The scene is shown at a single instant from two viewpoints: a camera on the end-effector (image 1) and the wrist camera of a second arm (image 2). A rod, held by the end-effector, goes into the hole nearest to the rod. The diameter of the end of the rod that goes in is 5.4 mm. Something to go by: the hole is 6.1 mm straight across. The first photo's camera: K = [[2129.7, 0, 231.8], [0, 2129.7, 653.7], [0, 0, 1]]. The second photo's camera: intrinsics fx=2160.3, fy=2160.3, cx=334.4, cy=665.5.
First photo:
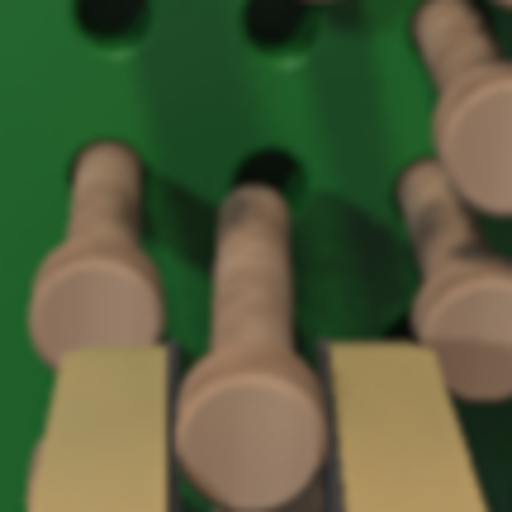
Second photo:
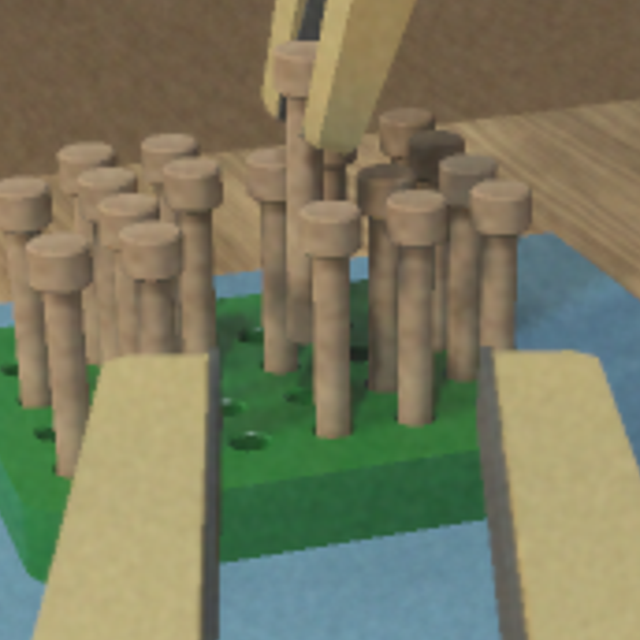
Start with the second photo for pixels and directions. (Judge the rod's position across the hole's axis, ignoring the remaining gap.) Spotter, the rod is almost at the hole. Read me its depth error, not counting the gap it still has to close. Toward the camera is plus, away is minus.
+1.9 mm

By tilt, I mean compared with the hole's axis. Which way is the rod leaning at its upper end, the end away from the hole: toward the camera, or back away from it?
Toward the camera

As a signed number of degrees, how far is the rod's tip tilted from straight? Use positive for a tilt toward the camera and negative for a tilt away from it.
-2°
